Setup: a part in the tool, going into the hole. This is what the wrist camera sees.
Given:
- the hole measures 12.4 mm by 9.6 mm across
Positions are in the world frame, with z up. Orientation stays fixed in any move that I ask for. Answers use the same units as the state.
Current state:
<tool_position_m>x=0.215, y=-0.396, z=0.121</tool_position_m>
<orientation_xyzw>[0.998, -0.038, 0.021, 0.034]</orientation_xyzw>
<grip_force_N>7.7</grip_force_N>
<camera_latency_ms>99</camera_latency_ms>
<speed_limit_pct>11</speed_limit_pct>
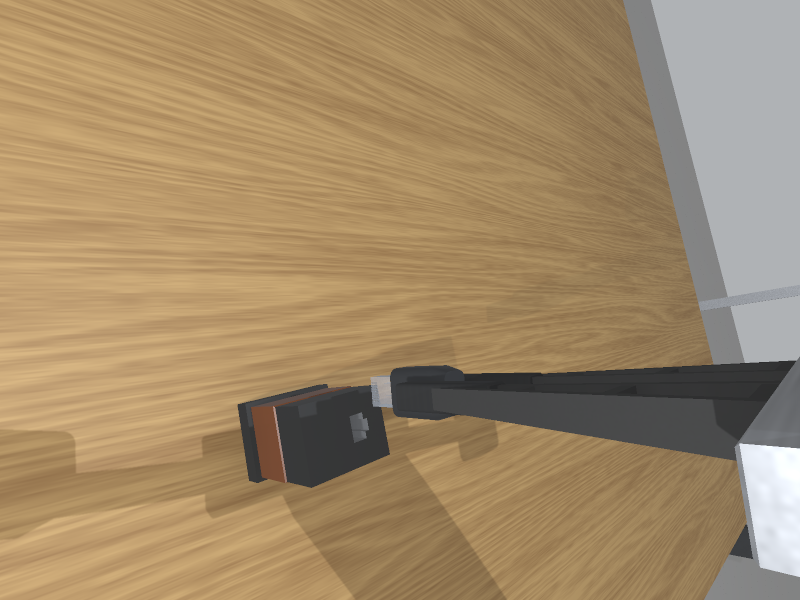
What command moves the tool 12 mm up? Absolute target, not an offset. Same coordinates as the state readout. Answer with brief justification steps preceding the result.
Now at x=0.215, y=-0.396, z=0.121
Move by x=0.000, y=0.000, z=0.012
x: 0.215 + 0.000 = 0.215
y: -0.396 + 0.000 = -0.396
z: 0.121 + 0.012 = 0.133
Answer: x=0.215, y=-0.396, z=0.133
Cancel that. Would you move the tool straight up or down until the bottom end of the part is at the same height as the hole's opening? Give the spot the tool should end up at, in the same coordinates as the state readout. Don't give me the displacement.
x=0.215, y=-0.396, z=0.089
